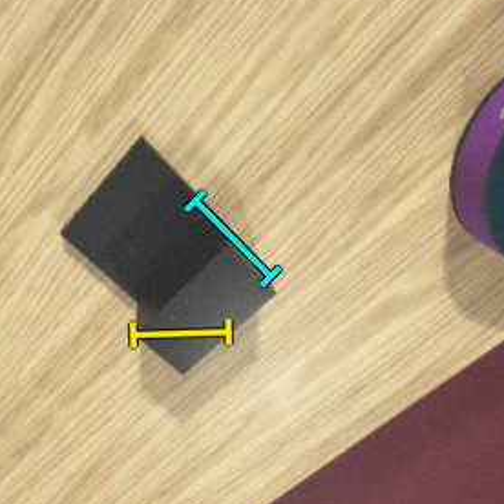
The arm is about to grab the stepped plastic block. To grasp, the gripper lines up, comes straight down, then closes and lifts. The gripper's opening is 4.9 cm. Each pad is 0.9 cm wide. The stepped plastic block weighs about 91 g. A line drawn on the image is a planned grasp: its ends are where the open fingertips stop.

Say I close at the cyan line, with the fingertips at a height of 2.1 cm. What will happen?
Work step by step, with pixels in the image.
Open fingertips: [195, 200] and [270, 276]
Way in: clear.
The fingers overlap it by 2.4 cm from their tips.
Width at the pads: 3.0 cm
Once gripped, the pads press on it head-on.
Weight: about 91 g
Center of mass: [185, 277], 2.9 cm horizontally from the middle of where it's gripped
The pads can hold that.
Answer: It's held firmly, and lifts cleanly.
